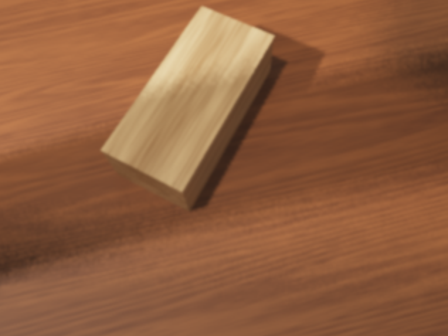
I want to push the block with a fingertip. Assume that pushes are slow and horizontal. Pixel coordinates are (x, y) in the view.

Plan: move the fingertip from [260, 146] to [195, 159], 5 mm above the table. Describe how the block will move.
It slides, and turns clockwise by about 20° (seen from above).
